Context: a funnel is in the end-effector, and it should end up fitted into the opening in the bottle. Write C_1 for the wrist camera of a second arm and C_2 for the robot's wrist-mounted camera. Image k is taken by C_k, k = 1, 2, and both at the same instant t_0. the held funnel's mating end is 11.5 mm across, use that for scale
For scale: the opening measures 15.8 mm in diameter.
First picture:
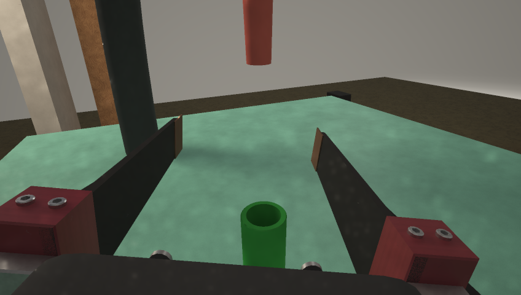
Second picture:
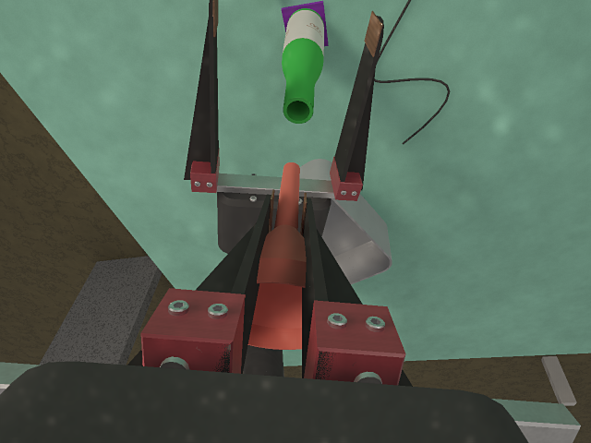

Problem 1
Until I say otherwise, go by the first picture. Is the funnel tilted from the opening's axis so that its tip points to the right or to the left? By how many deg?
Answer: 0°
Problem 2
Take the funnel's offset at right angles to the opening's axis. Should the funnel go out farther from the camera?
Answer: No
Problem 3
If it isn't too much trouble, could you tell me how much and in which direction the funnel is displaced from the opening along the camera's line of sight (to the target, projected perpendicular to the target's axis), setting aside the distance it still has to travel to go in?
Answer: 5.7 mm away from the camera
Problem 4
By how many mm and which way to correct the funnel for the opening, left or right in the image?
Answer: 1.1 mm right
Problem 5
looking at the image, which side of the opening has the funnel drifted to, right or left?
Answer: left
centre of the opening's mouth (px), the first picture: (263, 214)
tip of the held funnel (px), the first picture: (258, 63)
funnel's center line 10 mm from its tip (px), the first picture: (258, 34)
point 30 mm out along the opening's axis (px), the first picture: (262, 155)
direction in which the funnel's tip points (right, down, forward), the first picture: [0.01, 0.90, 0.44]
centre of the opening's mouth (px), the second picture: (298, 111)
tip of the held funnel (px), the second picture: (291, 168)
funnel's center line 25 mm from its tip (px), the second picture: (288, 201)
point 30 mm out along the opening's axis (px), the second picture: (295, 138)
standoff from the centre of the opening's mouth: 65.5 mm
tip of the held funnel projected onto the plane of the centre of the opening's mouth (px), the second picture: (297, 103)
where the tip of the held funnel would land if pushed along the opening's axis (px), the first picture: (261, 206)
